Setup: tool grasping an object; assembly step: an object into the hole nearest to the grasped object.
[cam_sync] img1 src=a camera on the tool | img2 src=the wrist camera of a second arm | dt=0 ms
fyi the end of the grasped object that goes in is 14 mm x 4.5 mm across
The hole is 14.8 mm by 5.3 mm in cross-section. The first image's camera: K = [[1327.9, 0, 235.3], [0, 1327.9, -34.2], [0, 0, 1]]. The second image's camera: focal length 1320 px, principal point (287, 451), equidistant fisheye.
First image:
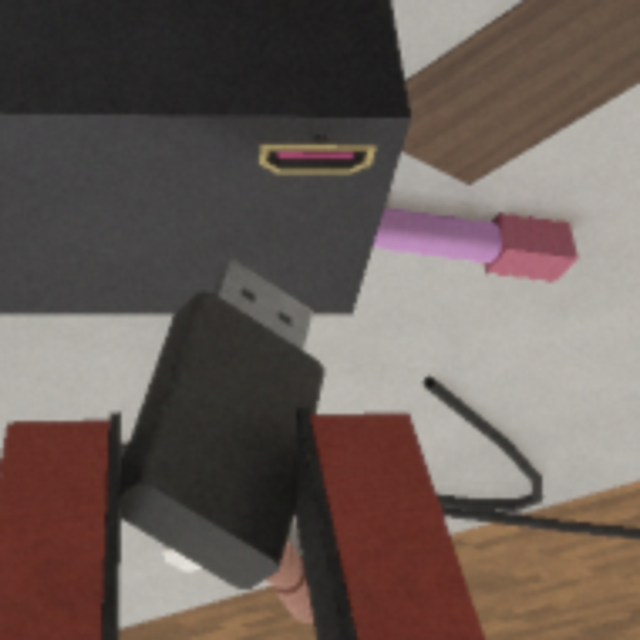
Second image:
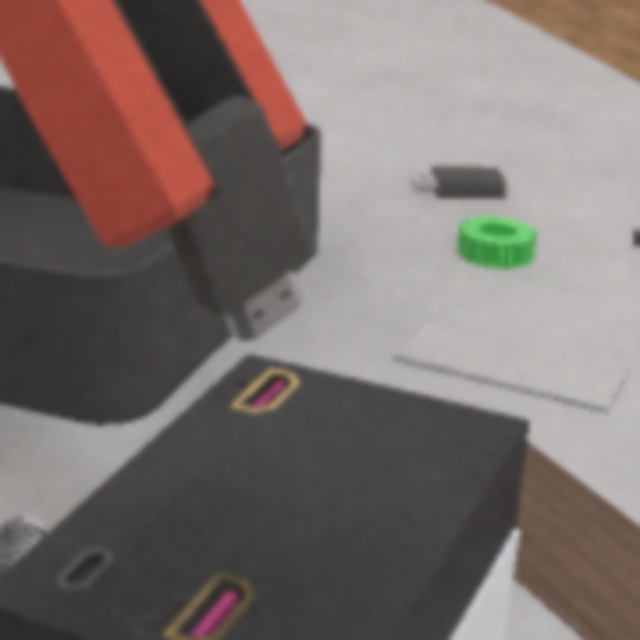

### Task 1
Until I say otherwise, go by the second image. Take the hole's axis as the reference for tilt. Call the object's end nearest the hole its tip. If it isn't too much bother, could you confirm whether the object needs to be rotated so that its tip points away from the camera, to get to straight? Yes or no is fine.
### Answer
No

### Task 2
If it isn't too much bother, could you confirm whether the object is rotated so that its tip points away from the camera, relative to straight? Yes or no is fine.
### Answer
Yes

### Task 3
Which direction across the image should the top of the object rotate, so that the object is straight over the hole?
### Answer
Right

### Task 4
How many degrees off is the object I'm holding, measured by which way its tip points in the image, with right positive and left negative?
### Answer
17°

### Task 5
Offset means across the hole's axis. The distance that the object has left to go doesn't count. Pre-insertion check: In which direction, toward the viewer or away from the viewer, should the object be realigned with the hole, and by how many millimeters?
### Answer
Away from the viewer, 10 mm

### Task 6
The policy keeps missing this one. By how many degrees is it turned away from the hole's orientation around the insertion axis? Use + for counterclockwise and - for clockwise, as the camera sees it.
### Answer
-27°

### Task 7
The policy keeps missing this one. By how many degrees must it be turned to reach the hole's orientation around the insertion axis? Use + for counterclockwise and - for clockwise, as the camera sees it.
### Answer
27°

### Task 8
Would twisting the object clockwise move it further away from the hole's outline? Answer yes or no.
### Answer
Yes
